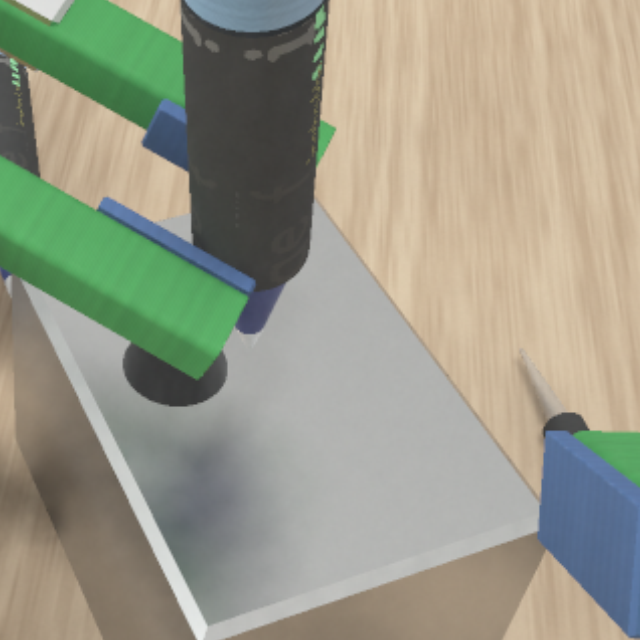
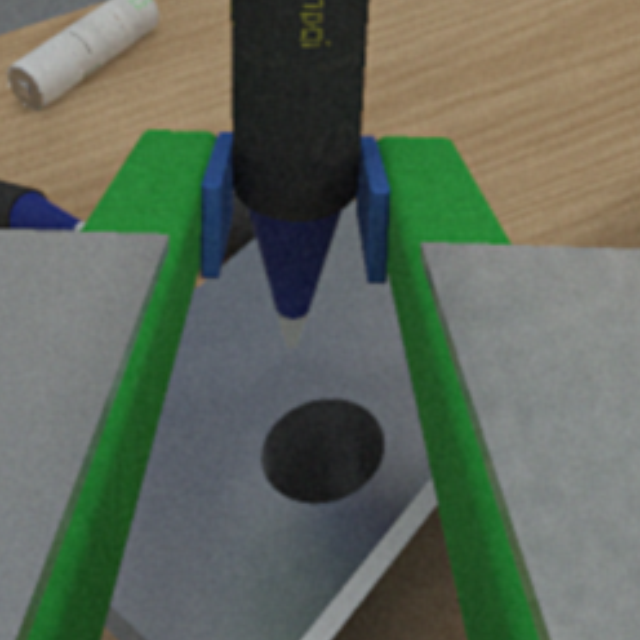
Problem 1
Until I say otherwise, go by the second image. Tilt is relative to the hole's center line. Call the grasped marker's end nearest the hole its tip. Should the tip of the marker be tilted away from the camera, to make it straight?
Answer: No
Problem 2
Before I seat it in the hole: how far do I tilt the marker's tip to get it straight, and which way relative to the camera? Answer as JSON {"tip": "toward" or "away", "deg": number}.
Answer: {"tip": "toward", "deg": 4}
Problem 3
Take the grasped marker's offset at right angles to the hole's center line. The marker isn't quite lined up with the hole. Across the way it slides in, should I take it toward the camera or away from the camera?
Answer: toward
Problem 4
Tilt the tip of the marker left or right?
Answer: Right
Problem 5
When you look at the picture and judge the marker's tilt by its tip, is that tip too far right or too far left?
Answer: The tip is too far left.
